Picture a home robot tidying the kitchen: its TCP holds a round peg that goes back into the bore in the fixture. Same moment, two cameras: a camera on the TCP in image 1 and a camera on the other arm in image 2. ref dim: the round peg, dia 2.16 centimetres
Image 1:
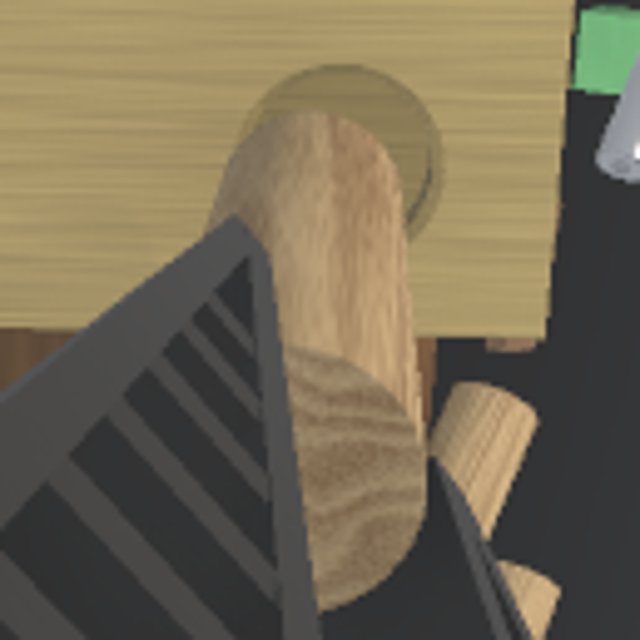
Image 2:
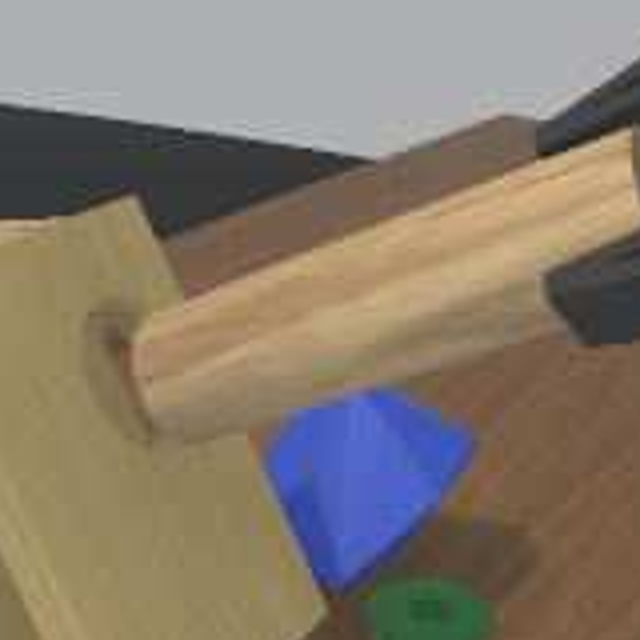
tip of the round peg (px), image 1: (310, 201)
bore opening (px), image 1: (338, 170)
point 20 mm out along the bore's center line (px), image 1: (342, 218)
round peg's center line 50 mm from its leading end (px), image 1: (294, 339)
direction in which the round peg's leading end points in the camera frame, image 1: [0.03, -0.37, 0.93]
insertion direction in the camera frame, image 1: [0.00, -0.40, 0.92]
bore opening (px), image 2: (138, 372)
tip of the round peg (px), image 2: (178, 378)
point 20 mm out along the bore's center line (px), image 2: (238, 330)
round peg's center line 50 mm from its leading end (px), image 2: (454, 279)
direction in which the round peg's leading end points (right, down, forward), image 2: [-0.74, 0.24, 0.63]
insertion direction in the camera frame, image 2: [-0.74, 0.28, 0.61]
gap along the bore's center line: 0.0047 m
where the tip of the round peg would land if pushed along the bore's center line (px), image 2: (156, 387)
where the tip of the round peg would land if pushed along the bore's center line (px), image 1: (309, 190)

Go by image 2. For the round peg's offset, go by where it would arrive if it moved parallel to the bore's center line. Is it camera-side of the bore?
No.

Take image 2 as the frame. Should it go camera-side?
Yes.

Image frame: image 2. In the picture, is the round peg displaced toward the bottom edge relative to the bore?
Yes

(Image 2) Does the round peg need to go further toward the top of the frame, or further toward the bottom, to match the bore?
Further toward the top

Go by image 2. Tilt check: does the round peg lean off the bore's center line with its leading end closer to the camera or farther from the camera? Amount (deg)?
farther, 2 degrees

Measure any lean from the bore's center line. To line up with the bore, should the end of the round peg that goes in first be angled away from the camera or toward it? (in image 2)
toward
